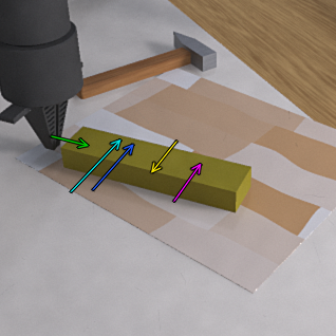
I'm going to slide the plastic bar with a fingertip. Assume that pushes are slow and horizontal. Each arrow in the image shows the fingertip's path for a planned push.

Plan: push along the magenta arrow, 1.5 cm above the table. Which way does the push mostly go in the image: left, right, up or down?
up

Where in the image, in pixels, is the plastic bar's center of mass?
[154, 167]

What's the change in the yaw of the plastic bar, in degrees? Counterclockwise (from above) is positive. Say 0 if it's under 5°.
26
